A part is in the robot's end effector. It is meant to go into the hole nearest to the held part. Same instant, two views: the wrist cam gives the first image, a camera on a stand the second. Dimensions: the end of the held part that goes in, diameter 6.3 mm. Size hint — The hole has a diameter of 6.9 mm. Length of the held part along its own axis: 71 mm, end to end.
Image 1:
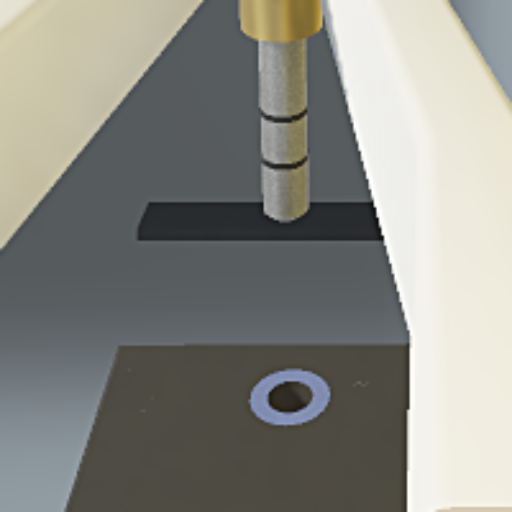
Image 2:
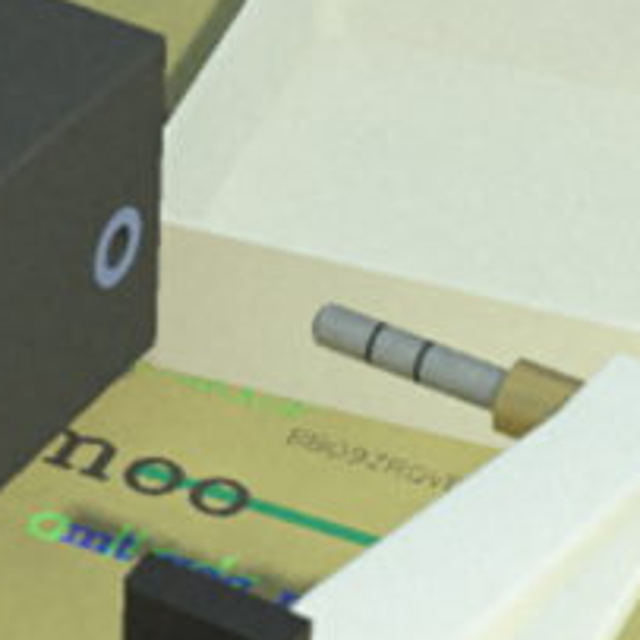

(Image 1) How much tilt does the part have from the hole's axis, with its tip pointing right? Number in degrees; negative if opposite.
0
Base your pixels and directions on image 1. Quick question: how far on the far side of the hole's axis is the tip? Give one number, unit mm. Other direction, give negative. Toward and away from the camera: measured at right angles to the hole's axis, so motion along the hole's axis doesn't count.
0.7
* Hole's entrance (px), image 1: (290, 397)
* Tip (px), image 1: (286, 212)
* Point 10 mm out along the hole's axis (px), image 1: (288, 343)
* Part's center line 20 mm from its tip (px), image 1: (283, 89)
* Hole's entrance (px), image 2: (117, 247)
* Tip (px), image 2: (319, 321)
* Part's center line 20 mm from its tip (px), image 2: (445, 370)
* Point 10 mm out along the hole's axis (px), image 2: (177, 270)
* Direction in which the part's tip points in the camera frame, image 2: [-0.87, -0.36, 0.32]
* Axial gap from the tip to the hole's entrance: 32.7 mm
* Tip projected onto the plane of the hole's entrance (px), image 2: (120, 244)
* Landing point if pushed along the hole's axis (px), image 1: (290, 393)
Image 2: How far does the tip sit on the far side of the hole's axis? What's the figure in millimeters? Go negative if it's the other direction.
0.5
